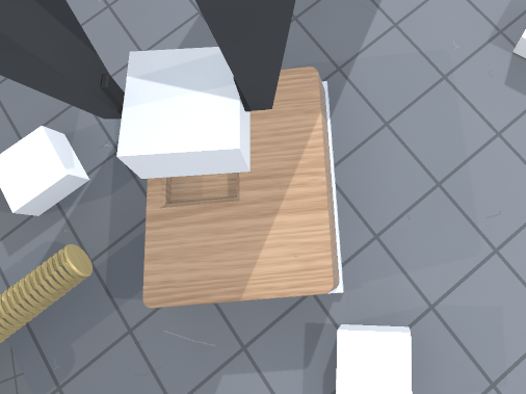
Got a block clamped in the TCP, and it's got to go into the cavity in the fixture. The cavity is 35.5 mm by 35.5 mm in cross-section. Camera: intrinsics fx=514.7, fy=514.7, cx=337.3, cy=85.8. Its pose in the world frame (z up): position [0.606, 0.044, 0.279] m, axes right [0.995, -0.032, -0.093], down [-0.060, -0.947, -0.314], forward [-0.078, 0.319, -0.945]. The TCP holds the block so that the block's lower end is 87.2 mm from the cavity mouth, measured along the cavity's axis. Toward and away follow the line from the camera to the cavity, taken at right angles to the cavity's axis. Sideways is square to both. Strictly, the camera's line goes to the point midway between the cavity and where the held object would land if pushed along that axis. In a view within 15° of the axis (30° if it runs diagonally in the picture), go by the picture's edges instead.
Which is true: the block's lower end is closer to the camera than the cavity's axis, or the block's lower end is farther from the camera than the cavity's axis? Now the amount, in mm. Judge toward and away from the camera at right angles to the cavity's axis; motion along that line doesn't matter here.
Closer, 28.5 mm
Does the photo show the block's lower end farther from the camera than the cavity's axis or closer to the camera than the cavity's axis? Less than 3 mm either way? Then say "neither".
Closer
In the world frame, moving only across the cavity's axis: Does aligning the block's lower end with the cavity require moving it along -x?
Yes
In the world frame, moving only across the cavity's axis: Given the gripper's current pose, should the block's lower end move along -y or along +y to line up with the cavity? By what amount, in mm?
+y, 4.1 mm
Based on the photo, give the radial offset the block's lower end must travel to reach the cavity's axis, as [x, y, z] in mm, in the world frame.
[-30.8, 4.1, 0.0]
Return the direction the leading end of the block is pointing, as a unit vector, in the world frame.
[-0.11, -0.14, -0.98]
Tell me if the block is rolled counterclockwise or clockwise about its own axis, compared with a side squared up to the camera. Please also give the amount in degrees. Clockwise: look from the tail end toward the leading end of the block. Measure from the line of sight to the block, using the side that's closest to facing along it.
Clockwise, 30 degrees
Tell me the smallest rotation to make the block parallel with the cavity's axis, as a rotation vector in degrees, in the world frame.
[8, -6, 0]
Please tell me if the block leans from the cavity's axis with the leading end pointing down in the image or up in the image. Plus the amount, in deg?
Down, 10 degrees
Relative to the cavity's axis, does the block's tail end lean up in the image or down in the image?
Up
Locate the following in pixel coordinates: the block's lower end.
[198, 125]
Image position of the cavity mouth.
[199, 163]
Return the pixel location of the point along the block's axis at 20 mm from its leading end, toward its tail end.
[183, 99]
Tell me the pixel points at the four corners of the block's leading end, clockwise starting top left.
[151, 83], [250, 77], [249, 171], [141, 179]
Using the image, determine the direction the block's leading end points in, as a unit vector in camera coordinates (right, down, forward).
[-0.01, 0.45, 0.89]
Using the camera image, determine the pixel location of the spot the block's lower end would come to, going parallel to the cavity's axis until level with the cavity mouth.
[261, 169]
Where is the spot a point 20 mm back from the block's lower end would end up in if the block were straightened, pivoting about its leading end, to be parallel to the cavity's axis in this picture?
[174, 109]
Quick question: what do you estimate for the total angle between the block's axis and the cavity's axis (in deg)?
10 degrees
